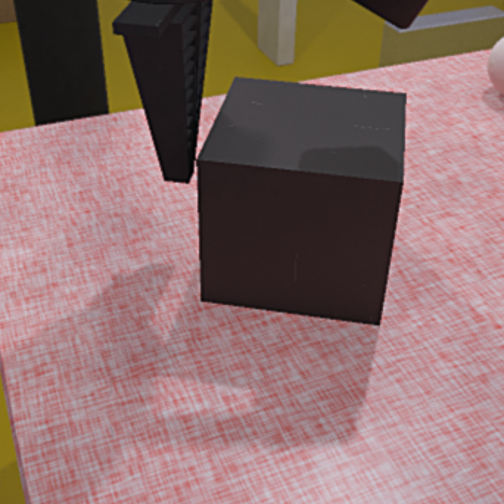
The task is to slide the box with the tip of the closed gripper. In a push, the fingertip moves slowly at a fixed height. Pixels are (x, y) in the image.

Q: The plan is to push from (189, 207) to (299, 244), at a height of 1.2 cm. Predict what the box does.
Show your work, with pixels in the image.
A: In the image, it goes mostly right.
The center of mass is at (304, 196). Projected to the push's height, it's at (301, 244).
The push's line passes through the center of mass.
Pushing right, through the center of mass, slides it with almost no turn.
Answer: It slides along with almost no turn.
